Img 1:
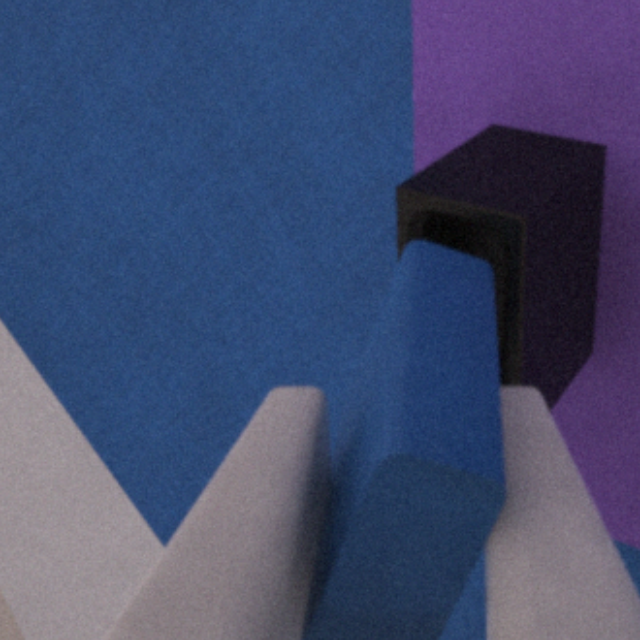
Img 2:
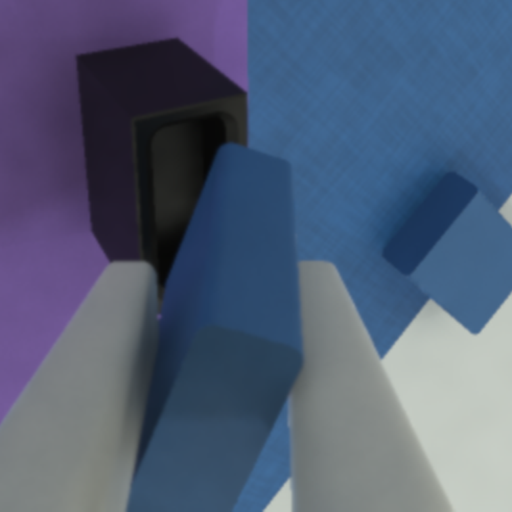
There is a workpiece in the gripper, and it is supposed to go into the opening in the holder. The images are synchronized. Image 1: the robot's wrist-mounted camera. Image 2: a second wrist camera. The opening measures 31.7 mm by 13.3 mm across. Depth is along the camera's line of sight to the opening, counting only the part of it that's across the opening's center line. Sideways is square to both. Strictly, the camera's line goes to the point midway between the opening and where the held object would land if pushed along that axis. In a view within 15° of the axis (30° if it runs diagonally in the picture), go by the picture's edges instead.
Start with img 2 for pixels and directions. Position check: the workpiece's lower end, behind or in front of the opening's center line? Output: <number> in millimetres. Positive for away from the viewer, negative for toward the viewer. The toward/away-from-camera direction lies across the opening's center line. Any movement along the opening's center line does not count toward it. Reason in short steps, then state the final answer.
Img 2: leading end at [227, 230], opening at [195, 209]
Img 1: leading end at [415, 343], opening at [456, 324]
Let g be the gap along the axis, d the offset away from img 2's camera, and s the offset to the right in img 2
s ≈ 1.7 mm
In img 2 it looks 6.0 mm out along the axis: 0.63 g + 0.78 d - 0.01 s = 6.0
In img 1 it looks 5.9 mm out along the axis: 0.67 g - 0.26 d + 0.7 s = 5.9
Solving: g = 7.6 mm, d = 1.6 mm
So: +1.6

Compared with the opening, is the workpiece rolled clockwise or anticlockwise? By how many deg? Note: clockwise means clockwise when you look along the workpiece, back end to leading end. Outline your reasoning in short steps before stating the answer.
Across its leading end, its midline runs from [191, 218] to [263, 241]
Matched to the opening, that would run from [189, 230] to [265, 230]
So it's rolled about 20° clockwise
So: clockwise, 20 degrees

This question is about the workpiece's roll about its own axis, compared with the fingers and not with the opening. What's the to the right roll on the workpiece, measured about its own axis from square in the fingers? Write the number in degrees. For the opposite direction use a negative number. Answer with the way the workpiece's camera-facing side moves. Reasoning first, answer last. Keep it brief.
Across its leading end, its midline runs from [191, 218] to [263, 241]
Square in the fingers, that would run from [189, 230] to [265, 230]
So it's rolled about 20° to the right
So: +20

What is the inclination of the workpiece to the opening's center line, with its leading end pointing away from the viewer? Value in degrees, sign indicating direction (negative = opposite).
+16

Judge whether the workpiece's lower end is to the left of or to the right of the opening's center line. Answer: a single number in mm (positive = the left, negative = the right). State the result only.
-1.7

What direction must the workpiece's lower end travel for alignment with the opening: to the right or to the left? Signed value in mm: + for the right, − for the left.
-1.7
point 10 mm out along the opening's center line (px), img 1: [421, 359]
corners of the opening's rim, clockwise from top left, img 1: [416, 215], [500, 236], [495, 429], [418, 403]
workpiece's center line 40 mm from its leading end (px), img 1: [396, 572]
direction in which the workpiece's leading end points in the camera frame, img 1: [-0.02, -0.36, 0.93]
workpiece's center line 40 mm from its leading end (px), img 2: [210, 424]
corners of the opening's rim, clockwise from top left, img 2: [154, 134], [229, 117], [231, 274], [162, 297]
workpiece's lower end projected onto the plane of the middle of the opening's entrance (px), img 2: [208, 207]
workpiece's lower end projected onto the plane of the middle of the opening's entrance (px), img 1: [442, 317]

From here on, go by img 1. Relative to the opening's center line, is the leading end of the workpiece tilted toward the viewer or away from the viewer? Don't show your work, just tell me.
away

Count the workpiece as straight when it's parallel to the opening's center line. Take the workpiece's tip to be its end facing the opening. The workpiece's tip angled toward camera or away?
away
